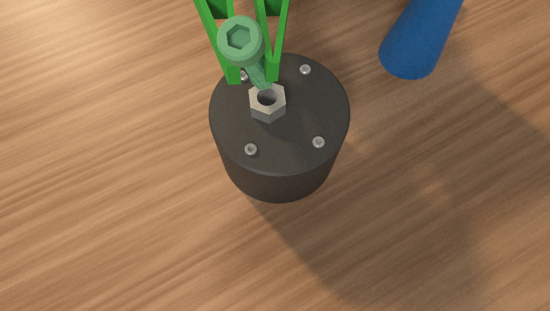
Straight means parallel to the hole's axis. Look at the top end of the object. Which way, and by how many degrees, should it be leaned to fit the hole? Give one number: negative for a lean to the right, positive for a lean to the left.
-8°
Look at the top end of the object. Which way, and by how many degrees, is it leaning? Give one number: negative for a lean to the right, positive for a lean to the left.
+8°
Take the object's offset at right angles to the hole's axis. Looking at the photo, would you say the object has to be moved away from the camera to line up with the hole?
No
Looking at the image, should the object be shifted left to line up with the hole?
No
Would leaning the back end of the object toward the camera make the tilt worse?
Yes
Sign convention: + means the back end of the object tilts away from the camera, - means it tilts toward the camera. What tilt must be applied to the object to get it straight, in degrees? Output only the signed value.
+18
